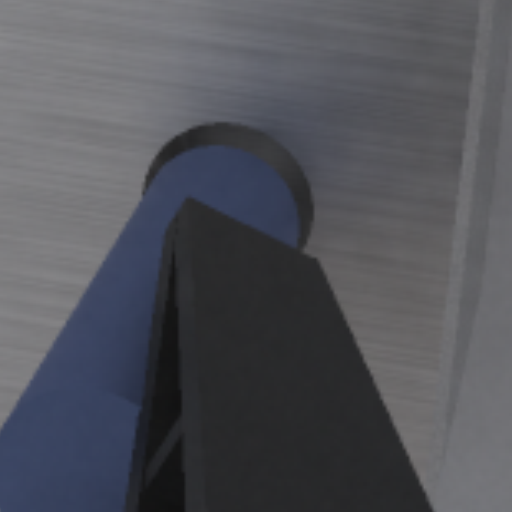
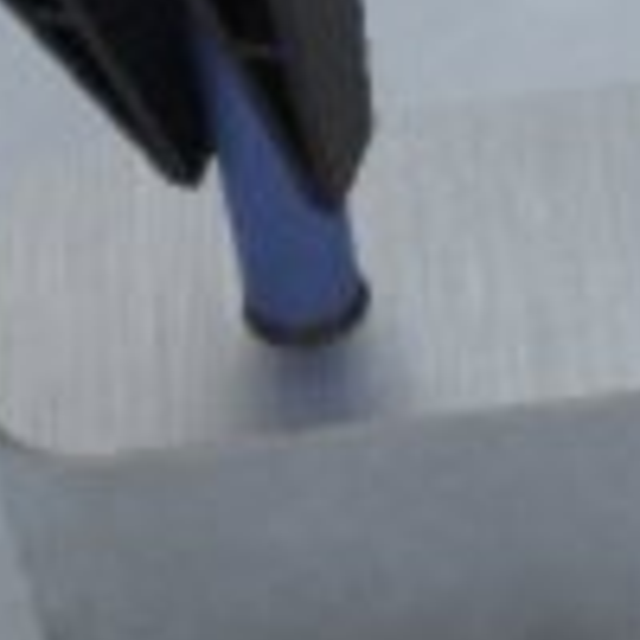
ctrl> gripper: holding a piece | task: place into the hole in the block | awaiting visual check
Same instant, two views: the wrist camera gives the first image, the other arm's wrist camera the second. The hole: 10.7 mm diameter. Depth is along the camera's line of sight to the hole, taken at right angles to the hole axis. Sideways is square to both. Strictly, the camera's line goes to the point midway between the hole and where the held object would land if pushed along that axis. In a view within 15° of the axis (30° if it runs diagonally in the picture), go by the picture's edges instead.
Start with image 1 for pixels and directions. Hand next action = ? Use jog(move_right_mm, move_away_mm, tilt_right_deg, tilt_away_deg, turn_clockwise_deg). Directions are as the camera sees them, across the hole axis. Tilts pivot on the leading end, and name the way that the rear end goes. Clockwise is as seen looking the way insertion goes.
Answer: jog(-0.1, 0.0, 0, 0, 0)
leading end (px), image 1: [220, 221]
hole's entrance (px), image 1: [227, 205]
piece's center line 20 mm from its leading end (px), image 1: [151, 357]
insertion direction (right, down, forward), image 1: [0.21, -0.19, 0.96]
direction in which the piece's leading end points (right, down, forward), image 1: [0.21, -0.19, 0.96]
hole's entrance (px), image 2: [306, 301]
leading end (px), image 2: [301, 282]
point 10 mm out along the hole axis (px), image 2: [289, 217]
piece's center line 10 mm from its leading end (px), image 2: [285, 196]
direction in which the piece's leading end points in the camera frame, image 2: [0.08, 0.70, 0.71]
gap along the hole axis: 2.4 mm
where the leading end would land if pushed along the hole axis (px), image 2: [305, 302]
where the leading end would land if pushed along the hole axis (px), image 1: [228, 207]
